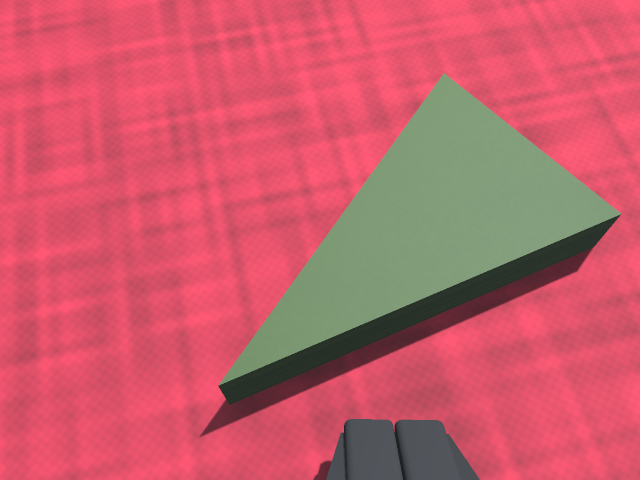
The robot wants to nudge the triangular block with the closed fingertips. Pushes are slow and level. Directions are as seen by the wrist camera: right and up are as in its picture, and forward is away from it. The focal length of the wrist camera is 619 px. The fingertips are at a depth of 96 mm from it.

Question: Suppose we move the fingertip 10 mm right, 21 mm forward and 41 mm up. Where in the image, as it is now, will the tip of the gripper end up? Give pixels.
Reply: [430, 200]

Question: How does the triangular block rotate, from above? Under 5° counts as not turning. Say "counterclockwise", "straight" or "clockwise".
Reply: clockwise

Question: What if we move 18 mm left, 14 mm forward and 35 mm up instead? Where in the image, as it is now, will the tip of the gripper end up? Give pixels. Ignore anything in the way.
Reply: [281, 227]

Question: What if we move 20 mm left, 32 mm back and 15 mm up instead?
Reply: [237, 420]

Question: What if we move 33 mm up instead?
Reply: [392, 243]
